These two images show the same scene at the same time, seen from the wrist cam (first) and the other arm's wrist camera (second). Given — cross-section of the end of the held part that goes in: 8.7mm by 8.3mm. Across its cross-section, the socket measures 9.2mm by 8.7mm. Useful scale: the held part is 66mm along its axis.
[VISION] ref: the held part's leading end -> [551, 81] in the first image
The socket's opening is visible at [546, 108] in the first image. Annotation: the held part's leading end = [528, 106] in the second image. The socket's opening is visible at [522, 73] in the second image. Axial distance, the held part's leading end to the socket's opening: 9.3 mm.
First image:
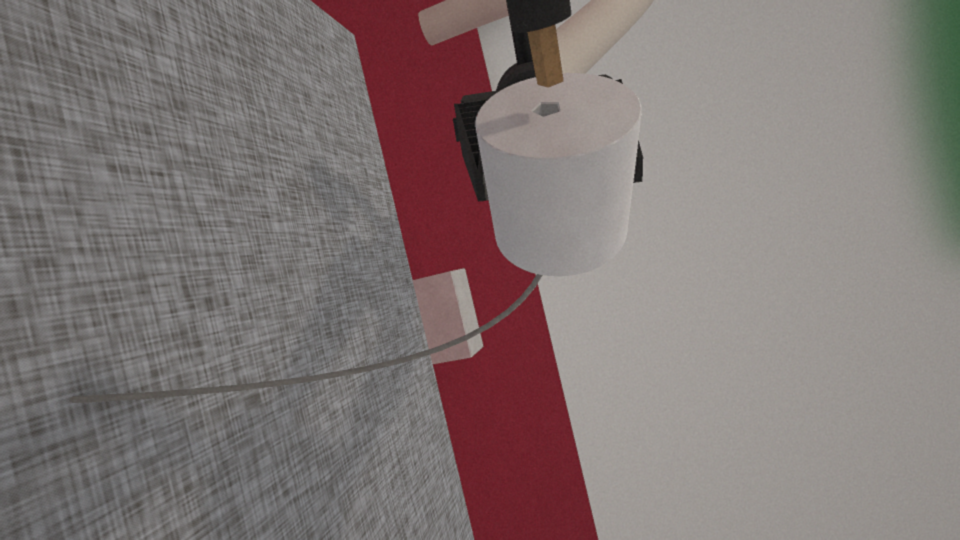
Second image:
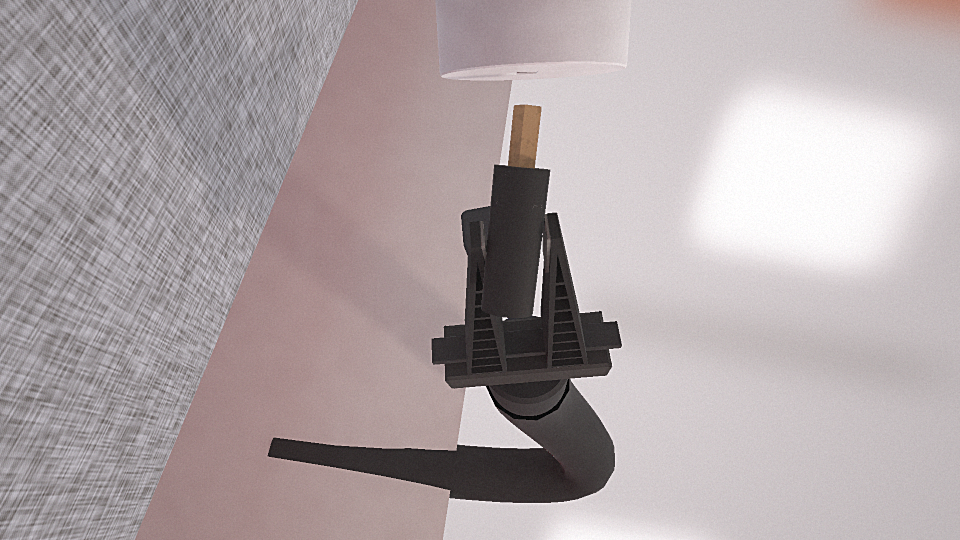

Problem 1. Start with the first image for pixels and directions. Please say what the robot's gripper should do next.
Tilt the held part's back end 7° right and 5° toward the camera, pivoting on its leading end. Shift the held part 2 mm left. Then push it straight in.
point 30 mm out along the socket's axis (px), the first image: [542, 12]
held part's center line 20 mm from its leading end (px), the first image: [540, 14]
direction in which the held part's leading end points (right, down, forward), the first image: [0.27, 0.71, 0.65]
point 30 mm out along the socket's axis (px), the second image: [522, 175]
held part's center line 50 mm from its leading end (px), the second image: [511, 265]
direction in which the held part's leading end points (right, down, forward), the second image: [0.09, -0.96, -0.25]
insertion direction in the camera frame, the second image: [-0.04, -0.94, -0.33]
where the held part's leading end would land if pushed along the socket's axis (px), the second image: [528, 73]
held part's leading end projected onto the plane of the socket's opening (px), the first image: [552, 108]
